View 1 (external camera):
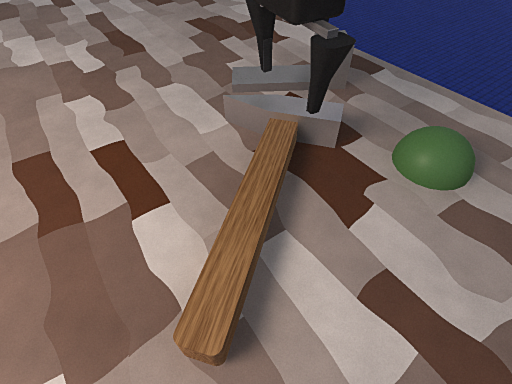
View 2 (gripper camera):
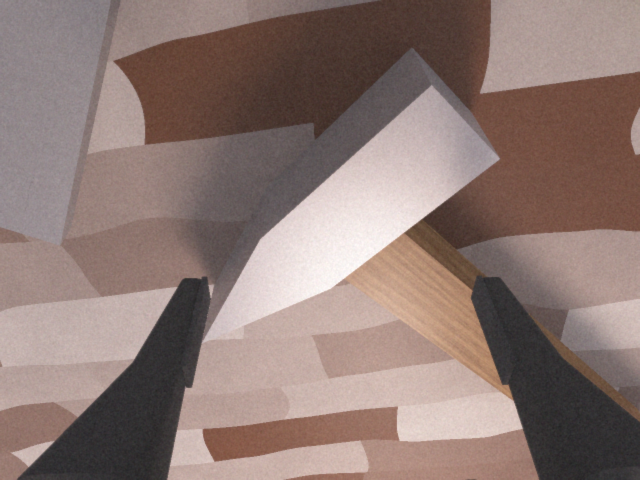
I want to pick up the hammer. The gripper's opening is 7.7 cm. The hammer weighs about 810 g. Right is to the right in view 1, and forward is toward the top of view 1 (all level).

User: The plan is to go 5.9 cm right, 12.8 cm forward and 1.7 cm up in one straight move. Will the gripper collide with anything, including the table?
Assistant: No
